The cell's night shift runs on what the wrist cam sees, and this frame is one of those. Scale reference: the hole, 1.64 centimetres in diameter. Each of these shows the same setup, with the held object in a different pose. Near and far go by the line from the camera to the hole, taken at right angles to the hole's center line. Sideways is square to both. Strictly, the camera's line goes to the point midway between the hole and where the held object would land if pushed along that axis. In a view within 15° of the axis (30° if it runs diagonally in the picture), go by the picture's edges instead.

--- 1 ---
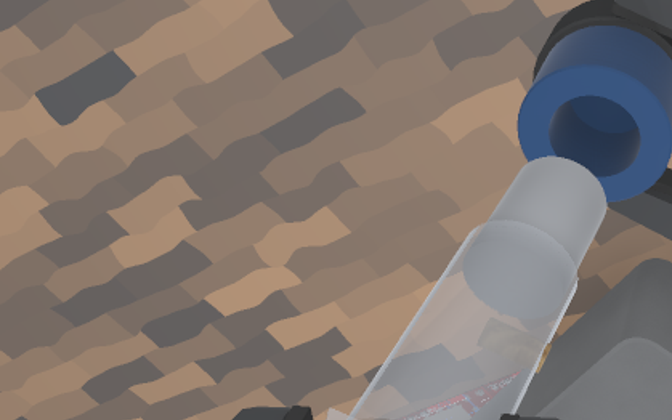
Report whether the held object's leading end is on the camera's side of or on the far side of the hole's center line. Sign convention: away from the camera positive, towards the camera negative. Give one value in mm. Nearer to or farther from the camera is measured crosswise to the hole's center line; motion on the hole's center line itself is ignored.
-4.7
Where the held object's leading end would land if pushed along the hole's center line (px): (595, 112)
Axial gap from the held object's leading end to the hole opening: 27.3 mm

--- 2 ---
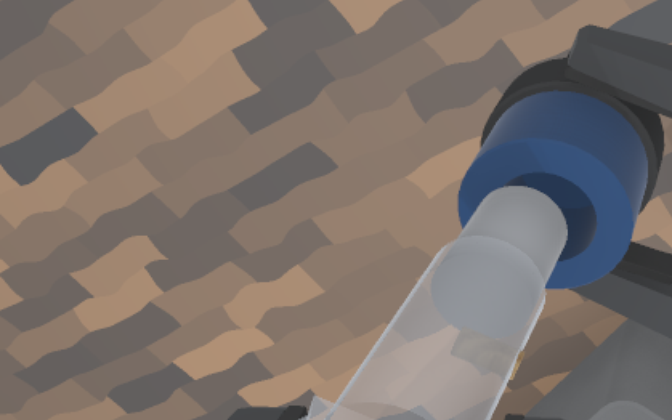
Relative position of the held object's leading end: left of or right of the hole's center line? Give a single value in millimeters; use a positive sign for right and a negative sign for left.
-2.7
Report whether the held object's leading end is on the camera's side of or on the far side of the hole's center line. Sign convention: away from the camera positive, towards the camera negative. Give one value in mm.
1.7
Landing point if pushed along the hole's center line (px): (525, 219)
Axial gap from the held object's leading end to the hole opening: 1.3 mm

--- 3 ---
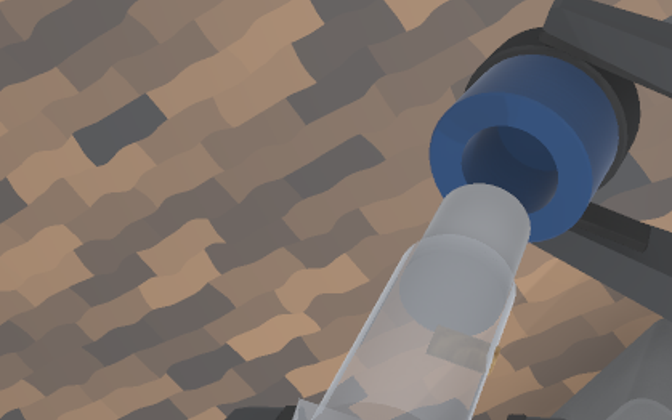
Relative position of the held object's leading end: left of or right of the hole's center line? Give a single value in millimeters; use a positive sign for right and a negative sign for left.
1.7
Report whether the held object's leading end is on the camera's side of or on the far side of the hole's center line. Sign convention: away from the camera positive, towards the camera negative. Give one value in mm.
2.6
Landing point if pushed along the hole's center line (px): (510, 188)
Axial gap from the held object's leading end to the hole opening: 11.7 mm

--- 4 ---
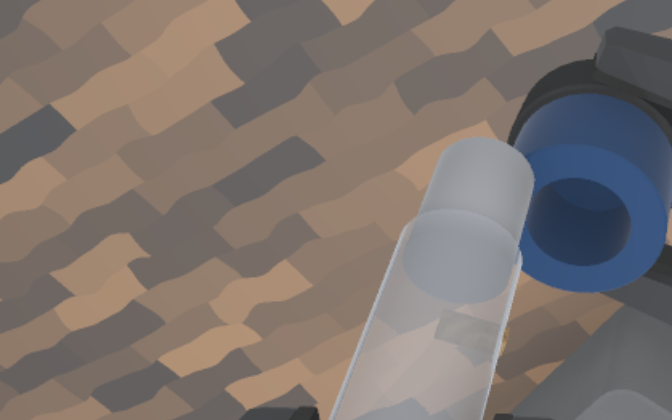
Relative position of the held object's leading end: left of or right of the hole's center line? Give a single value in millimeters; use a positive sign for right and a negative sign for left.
-15.6
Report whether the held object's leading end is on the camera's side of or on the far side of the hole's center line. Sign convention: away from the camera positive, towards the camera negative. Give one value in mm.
-4.1
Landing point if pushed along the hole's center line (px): (489, 167)
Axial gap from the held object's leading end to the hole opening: 1.5 mm

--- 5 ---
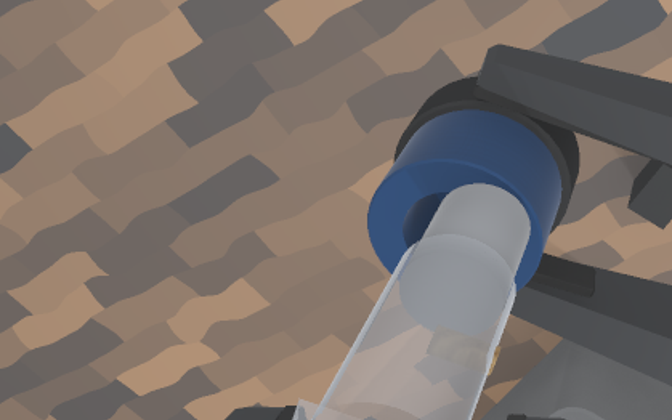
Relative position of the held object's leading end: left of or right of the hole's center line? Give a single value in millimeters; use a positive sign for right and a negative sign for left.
3.2
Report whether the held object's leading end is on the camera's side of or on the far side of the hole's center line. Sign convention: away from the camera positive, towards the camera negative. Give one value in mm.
-5.9
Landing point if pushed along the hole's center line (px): (487, 217)
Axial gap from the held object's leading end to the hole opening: 1.4 mm

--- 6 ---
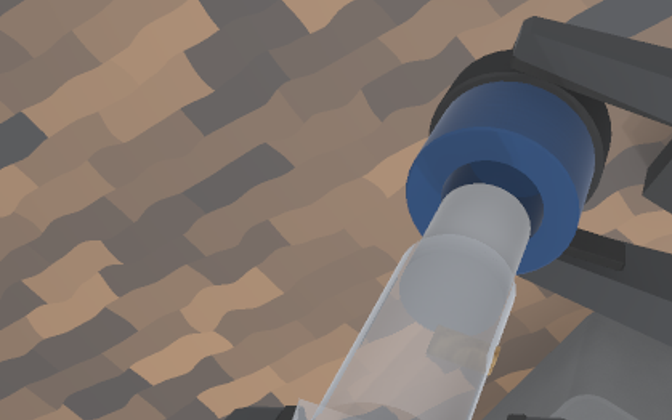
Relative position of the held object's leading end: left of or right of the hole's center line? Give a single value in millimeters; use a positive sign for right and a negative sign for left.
0.0
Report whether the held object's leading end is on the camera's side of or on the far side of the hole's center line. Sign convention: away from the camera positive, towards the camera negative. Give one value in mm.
0.0
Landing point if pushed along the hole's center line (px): (492, 205)
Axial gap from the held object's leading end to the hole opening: 5.0 mm

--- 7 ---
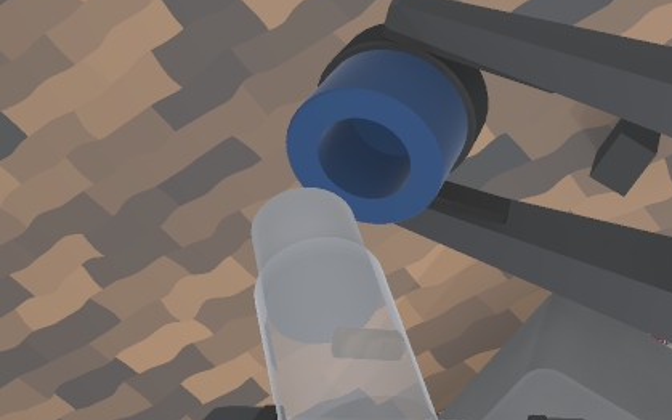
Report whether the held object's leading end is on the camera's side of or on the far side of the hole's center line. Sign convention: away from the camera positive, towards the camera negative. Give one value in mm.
-5.2
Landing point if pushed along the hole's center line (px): (372, 135)
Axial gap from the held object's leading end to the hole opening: 31.4 mm

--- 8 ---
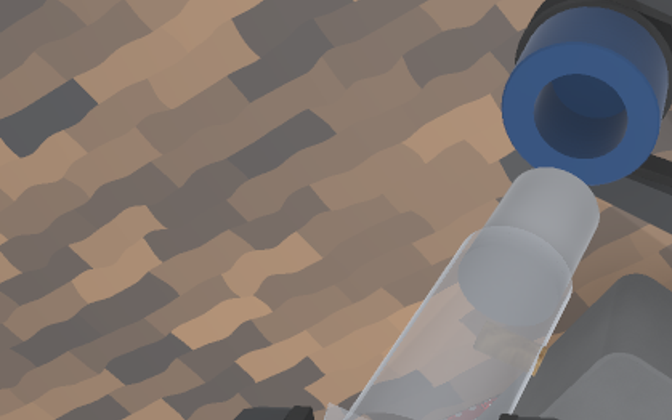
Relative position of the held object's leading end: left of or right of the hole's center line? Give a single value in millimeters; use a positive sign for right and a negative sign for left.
0.9
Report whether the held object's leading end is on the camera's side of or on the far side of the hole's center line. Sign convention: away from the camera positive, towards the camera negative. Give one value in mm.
2.3
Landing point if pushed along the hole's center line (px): (581, 130)
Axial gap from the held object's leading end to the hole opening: 26.2 mm
